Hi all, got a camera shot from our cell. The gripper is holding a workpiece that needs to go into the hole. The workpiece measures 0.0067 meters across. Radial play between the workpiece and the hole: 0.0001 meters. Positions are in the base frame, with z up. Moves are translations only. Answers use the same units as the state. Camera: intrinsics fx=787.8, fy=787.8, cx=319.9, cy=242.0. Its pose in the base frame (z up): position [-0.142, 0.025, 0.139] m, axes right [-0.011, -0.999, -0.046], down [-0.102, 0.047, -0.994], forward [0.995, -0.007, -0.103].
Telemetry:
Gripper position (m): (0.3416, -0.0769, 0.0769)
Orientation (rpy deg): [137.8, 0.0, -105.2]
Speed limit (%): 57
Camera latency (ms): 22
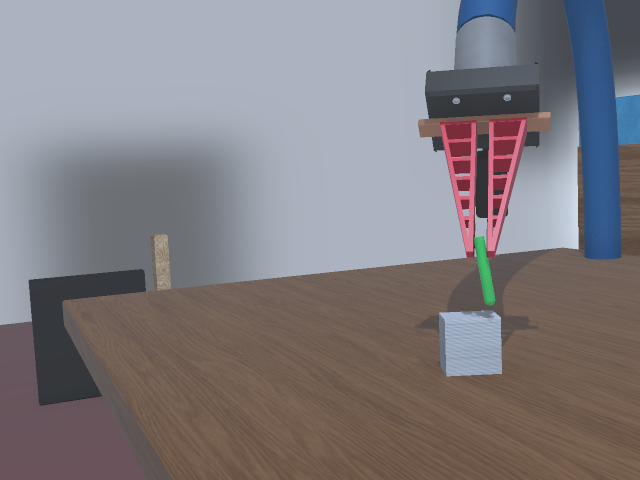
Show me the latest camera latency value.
22 ms
